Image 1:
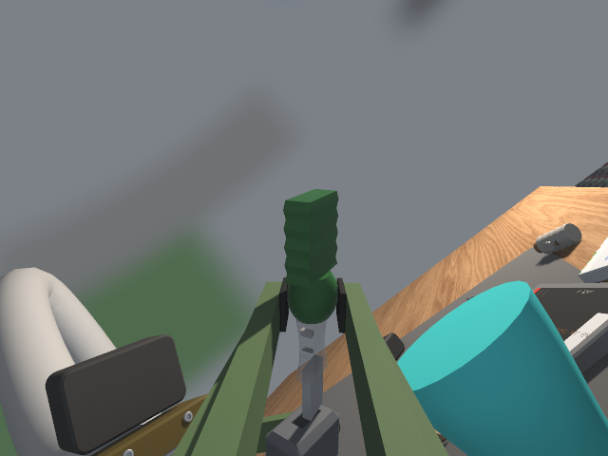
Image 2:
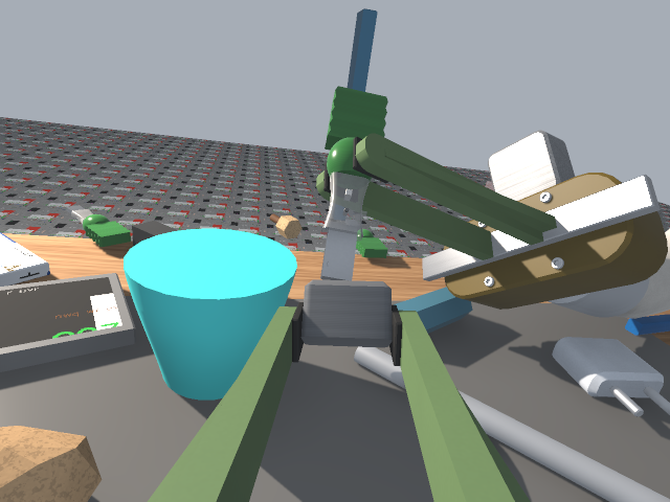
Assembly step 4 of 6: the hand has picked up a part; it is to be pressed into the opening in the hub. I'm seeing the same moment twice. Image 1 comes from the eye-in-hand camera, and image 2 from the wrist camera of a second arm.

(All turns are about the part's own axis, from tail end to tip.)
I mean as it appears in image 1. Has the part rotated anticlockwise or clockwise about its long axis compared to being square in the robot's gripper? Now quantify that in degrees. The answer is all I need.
Clockwise, 26 degrees
